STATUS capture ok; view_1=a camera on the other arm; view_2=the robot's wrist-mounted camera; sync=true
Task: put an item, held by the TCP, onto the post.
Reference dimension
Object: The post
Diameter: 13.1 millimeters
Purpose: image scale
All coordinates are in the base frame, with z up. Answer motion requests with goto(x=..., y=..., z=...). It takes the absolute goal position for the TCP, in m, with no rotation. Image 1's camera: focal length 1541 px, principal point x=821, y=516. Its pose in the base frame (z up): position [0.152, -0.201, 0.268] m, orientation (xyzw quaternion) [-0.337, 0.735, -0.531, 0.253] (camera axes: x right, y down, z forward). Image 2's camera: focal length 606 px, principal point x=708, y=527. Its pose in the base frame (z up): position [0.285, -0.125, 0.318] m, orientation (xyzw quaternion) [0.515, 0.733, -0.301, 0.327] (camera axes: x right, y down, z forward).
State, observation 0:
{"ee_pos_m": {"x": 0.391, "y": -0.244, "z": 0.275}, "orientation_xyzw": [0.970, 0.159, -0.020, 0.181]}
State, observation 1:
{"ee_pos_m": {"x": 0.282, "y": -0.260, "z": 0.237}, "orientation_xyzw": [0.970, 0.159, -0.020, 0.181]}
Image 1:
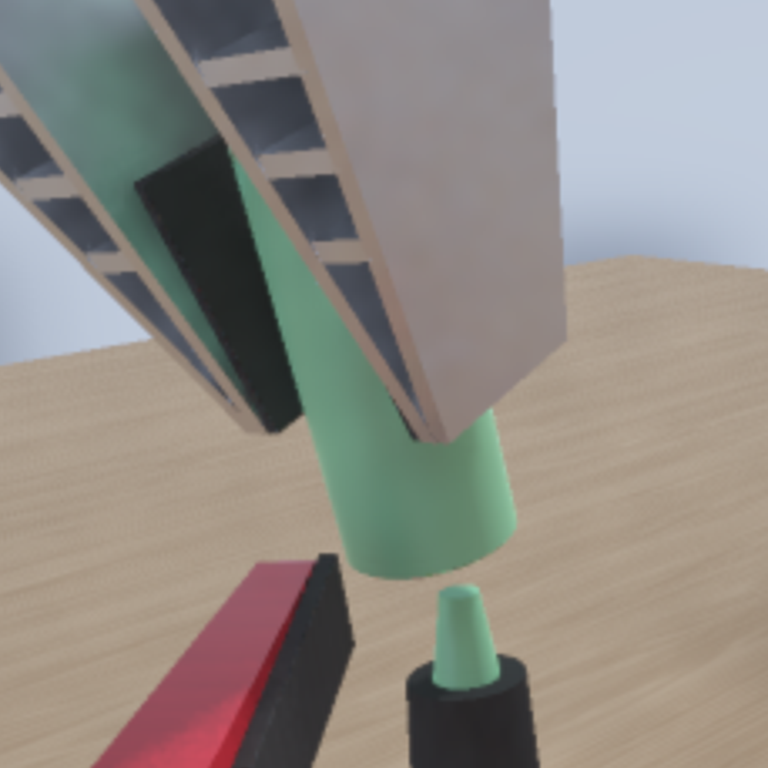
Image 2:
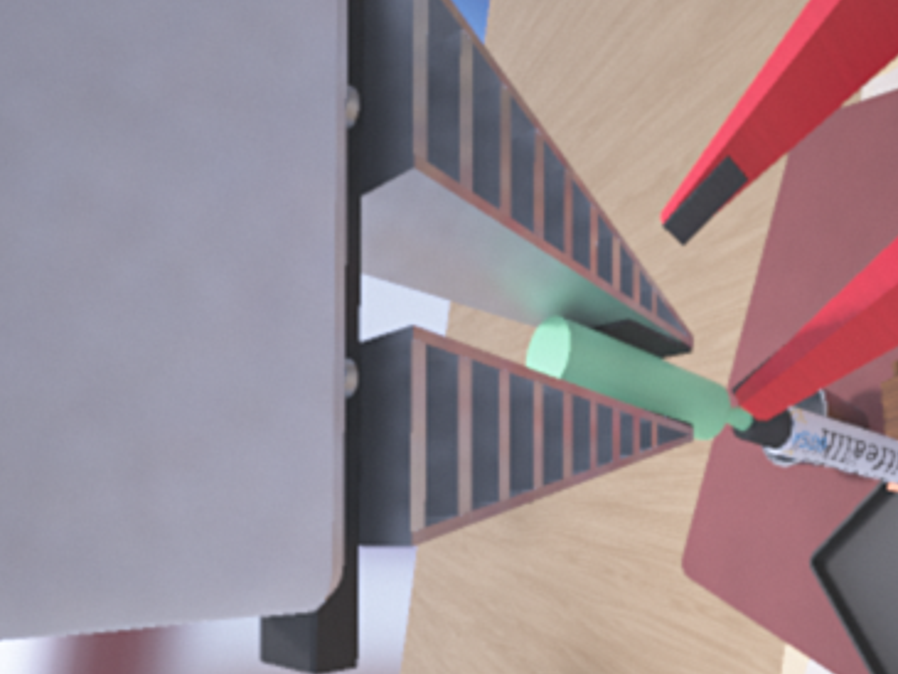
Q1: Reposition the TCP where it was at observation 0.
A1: goto(x=0.391, y=-0.244, z=0.275)
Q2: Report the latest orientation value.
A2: [0.970, 0.159, -0.020, 0.181]
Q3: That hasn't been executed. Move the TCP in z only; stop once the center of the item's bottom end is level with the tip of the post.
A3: goto(x=0.282, y=-0.260, z=0.231)
